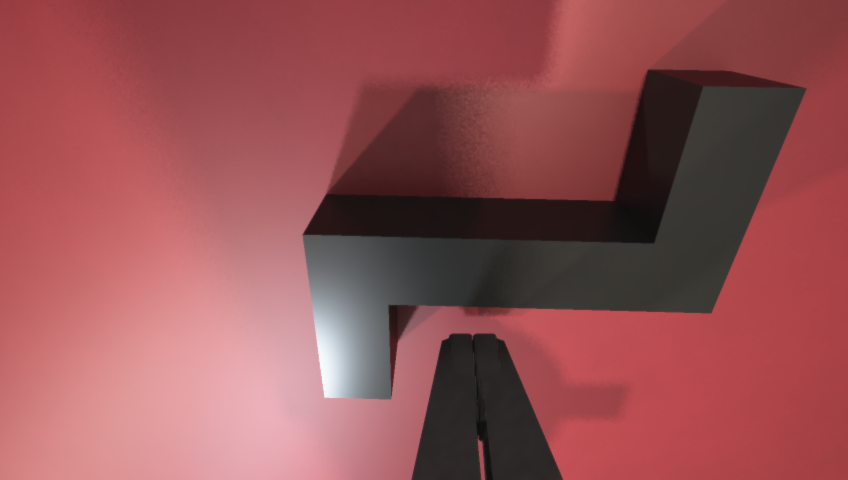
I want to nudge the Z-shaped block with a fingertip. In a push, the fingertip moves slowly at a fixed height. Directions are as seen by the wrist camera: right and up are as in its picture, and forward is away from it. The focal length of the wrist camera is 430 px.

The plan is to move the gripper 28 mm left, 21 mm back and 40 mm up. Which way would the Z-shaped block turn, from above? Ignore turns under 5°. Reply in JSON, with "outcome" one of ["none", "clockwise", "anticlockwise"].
{"outcome": "clockwise"}
